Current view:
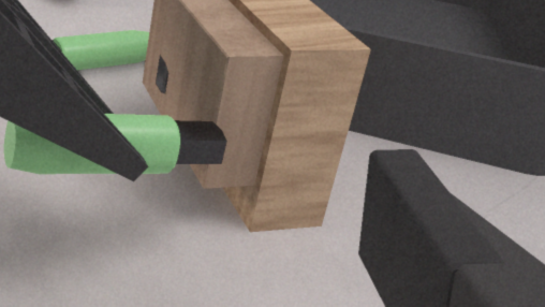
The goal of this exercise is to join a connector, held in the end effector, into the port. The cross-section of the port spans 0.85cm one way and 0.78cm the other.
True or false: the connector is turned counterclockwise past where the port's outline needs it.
True
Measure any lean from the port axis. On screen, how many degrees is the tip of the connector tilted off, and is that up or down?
3°, down
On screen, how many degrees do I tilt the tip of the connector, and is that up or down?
3°, up
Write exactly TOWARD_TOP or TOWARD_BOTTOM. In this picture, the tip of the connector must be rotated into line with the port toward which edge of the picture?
TOWARD_TOP
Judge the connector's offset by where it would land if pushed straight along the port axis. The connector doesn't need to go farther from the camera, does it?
Yes, it does.
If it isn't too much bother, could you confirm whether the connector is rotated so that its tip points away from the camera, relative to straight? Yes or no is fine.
Yes
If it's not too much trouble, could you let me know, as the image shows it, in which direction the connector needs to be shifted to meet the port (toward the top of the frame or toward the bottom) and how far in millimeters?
Toward the top of the frame, 17.1 mm
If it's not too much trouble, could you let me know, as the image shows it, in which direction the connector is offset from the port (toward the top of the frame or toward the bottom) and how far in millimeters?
Toward the bottom of the frame, 17.1 mm
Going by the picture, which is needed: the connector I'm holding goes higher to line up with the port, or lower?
higher
